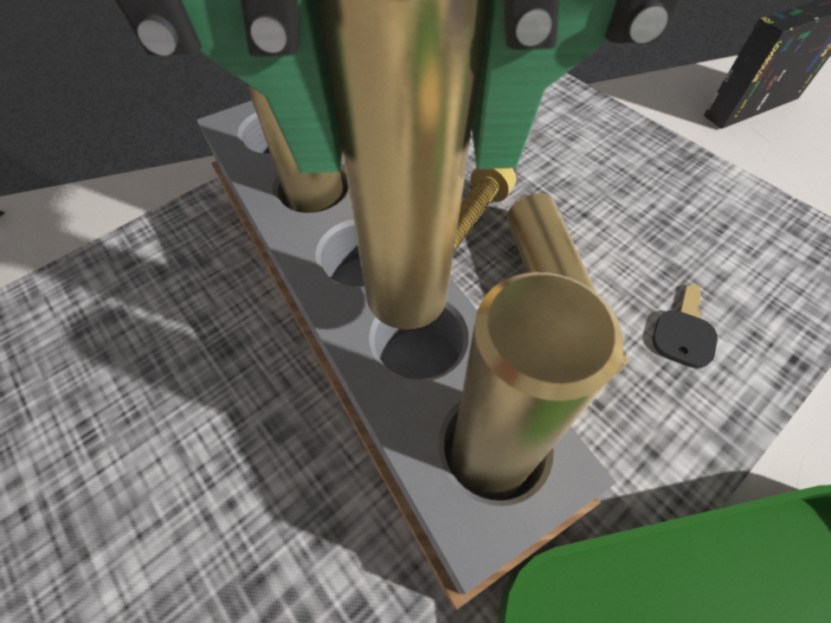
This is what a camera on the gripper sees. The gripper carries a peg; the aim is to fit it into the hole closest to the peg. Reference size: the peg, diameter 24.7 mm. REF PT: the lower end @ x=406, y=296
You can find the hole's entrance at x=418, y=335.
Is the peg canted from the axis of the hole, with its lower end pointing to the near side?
no

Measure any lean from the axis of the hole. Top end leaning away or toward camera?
toward

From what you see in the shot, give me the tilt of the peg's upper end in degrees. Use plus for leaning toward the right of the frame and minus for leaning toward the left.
2°

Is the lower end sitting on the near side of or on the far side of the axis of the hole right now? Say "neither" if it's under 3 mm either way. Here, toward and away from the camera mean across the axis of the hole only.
far side

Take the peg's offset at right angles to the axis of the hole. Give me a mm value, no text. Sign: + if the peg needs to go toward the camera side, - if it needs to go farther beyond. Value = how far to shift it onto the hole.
3.7

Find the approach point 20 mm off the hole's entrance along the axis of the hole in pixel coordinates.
x=418, y=303

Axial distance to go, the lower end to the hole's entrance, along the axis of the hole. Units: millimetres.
18.6 mm

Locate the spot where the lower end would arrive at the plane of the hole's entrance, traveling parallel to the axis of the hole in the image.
x=408, y=326
